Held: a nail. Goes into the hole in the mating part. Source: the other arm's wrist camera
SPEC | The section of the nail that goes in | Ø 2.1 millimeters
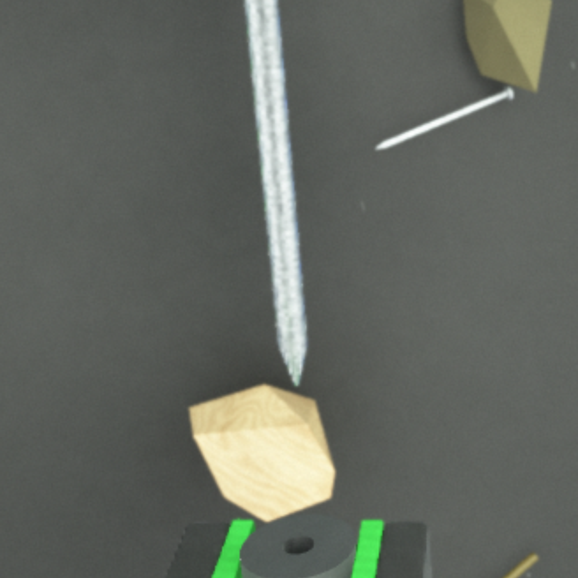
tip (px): (296, 384)
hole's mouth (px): (298, 545)
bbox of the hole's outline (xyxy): [282, 536, 314, 554]
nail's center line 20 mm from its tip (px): (270, 99)
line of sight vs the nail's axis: 67°
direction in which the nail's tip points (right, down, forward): [0.00, 0.94, 0.34]
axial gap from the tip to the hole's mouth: 13.7 mm
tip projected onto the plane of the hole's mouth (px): (311, 545)
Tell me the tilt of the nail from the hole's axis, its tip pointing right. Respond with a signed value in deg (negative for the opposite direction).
0
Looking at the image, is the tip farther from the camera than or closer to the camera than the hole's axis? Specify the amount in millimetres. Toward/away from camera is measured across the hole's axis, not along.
closer, 0.3 mm
